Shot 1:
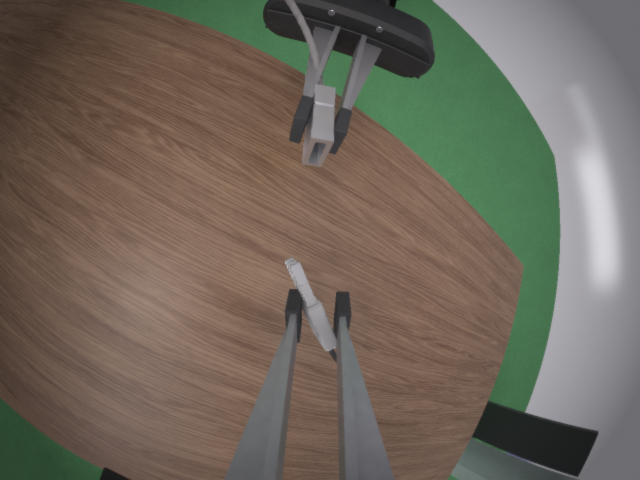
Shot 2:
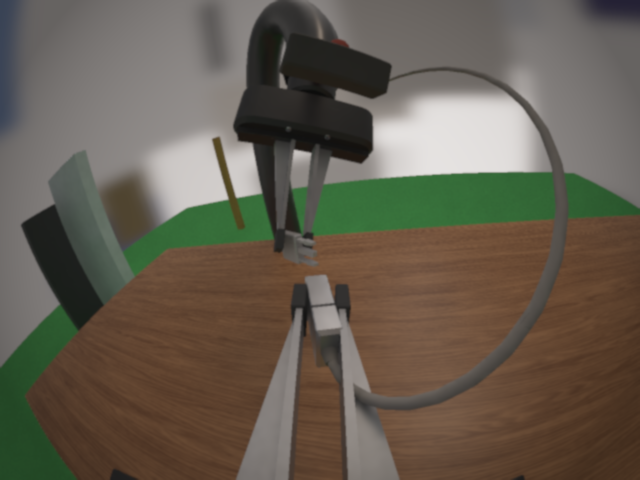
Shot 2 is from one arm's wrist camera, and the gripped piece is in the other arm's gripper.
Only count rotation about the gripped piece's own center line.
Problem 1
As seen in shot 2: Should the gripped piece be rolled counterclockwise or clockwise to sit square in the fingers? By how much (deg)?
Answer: 19 deg clockwise
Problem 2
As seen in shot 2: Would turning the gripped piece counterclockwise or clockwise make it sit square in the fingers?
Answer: clockwise
